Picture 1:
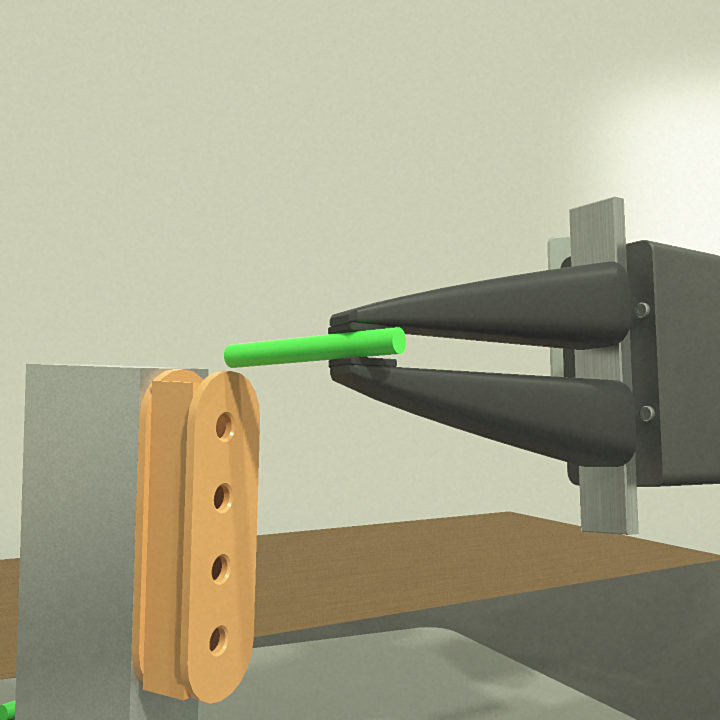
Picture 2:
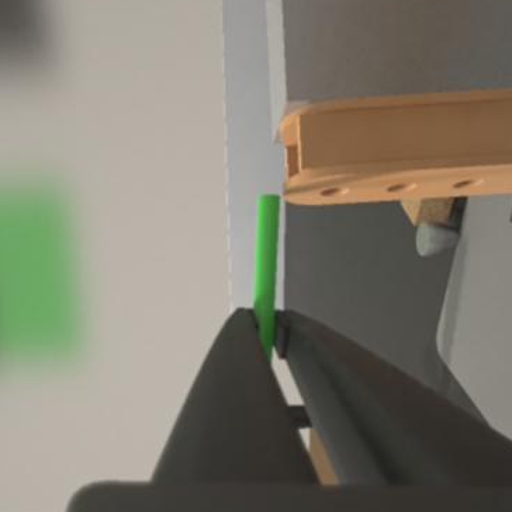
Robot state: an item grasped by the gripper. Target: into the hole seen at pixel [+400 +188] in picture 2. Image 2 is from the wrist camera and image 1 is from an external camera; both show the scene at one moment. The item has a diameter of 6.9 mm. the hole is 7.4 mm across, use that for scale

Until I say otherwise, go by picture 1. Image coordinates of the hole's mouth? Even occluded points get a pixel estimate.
(223, 498)
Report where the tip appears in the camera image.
(231, 356)
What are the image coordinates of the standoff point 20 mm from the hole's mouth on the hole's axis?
(279, 504)
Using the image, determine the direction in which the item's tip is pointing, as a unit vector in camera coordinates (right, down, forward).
[-0.84, 0.07, 0.54]
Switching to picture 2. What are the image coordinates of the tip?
(269, 196)
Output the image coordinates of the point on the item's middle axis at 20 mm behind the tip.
(266, 261)
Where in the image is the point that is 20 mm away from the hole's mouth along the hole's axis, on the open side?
(403, 252)
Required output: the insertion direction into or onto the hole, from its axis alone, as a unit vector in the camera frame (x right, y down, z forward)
[-0.06, -1.00, -0.05]
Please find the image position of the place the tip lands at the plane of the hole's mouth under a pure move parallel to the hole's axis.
(269, 194)
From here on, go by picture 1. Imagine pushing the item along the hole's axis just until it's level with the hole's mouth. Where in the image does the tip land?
(230, 356)
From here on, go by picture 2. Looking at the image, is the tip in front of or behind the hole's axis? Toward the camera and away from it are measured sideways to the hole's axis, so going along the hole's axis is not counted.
In front
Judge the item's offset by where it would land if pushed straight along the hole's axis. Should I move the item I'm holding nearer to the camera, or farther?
I should move it farther.
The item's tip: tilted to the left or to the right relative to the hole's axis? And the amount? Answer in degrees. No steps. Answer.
5.9° right
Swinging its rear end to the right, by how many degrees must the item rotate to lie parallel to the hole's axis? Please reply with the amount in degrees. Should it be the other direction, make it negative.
+5.9
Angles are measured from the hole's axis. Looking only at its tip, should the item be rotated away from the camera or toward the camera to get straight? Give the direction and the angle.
Away from the camera, 1.8°
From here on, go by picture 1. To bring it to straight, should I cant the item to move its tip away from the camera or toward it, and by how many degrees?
Tip toward the camera, 3.7°
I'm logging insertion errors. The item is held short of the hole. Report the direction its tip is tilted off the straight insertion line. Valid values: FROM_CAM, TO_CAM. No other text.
FROM_CAM
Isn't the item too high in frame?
Yes
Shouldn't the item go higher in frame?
No
